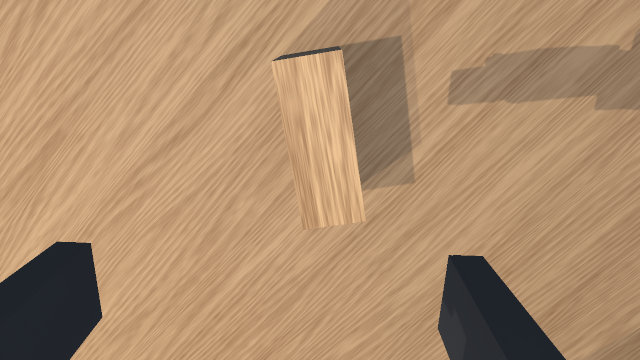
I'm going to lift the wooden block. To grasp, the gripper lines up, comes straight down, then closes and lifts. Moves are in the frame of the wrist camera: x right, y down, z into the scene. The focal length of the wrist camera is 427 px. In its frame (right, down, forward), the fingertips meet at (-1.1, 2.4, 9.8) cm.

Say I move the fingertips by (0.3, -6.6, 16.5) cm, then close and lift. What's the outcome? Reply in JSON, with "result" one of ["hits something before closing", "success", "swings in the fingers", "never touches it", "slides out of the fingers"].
{"result": "success"}

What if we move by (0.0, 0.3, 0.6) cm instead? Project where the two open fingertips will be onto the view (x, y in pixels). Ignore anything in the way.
(109, 289) and (436, 300)

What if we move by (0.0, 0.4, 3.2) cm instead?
(152, 268) and (412, 276)

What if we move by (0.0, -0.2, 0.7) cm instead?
(111, 268) and (434, 278)

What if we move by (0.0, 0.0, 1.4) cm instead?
(124, 268) and (427, 278)

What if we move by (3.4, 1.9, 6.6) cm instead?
(276, 290) and (482, 297)

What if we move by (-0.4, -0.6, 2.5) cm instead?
(130, 238) and (404, 247)
